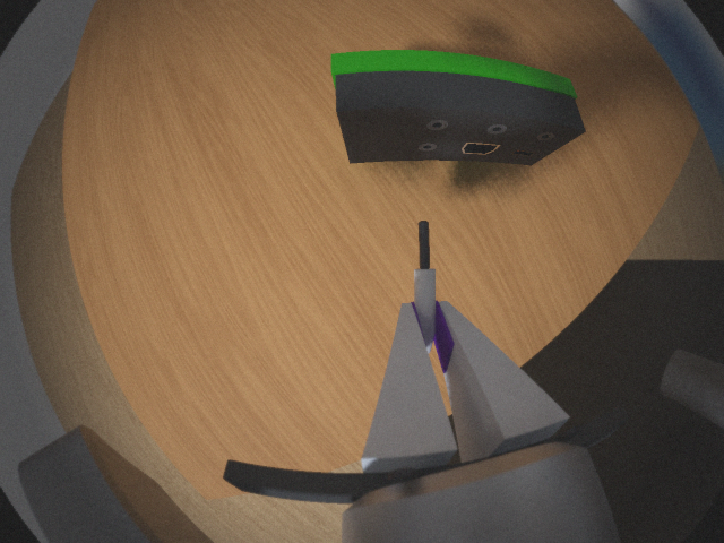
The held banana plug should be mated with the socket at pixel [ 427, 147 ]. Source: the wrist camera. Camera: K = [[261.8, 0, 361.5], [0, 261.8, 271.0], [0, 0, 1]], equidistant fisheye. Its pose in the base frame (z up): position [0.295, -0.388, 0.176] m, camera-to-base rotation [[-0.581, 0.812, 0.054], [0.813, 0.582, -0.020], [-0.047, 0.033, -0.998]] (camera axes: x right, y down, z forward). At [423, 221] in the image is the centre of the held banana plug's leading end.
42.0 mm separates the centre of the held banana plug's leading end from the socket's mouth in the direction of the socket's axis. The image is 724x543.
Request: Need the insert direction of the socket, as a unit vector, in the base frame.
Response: [-0.78, -0.63, 0.00]

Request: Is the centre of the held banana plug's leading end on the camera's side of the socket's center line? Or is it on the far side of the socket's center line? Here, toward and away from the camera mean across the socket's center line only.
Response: Camera's side

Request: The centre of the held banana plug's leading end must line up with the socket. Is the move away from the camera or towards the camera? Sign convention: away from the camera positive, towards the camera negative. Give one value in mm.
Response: 27.0

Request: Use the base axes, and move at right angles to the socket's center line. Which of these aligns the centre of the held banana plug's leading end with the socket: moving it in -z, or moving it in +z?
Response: -z

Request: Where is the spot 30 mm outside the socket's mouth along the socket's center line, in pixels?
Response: [434, 203]

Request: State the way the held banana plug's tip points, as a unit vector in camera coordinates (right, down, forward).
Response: [-0.03, -1.00, -0.06]

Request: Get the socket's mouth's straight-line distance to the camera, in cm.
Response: 13.7 cm

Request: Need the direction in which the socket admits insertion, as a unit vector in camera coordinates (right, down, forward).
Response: [-0.06, -1.00, -0.03]

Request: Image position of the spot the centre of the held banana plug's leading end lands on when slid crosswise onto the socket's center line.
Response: [436, 228]

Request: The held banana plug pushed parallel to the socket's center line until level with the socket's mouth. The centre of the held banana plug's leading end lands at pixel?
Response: [412, 122]
